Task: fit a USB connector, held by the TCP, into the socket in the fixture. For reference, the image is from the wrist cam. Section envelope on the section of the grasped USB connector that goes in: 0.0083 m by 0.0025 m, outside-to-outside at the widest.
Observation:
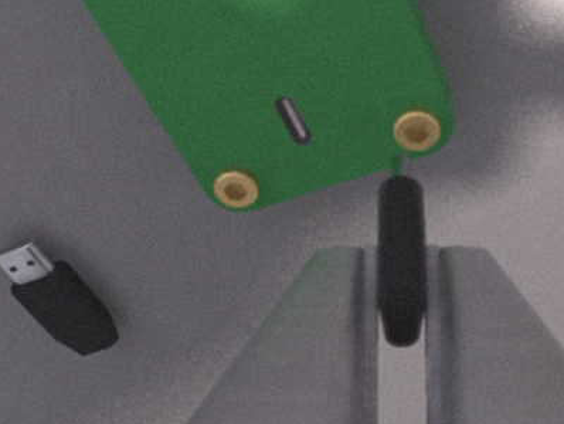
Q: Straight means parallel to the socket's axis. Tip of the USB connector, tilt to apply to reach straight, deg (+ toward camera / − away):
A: -2°
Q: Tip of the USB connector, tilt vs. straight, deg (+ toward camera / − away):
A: 2°
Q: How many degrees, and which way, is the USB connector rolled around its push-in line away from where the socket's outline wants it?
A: 21° clockwise.
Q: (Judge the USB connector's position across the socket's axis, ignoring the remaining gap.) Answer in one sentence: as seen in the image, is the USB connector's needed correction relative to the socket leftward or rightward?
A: Its needed correction is leftward.
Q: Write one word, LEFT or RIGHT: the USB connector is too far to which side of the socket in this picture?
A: RIGHT
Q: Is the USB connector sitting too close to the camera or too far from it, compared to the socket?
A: Too close
